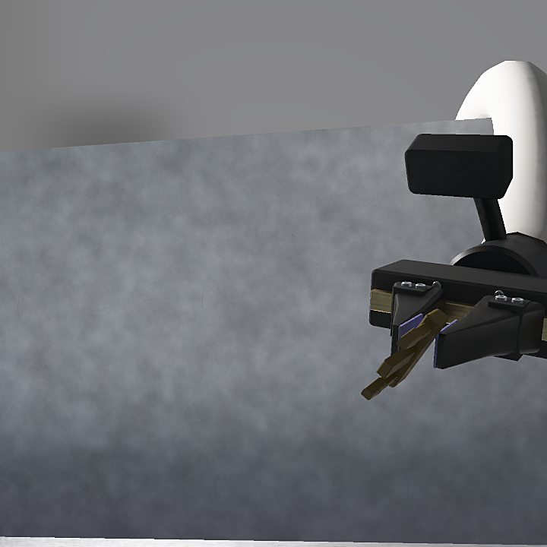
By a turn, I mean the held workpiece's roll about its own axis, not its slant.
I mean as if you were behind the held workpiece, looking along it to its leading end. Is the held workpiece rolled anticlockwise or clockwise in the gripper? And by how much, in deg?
Anticlockwise, 30 deg

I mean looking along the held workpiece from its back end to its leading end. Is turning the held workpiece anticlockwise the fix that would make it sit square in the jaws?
No
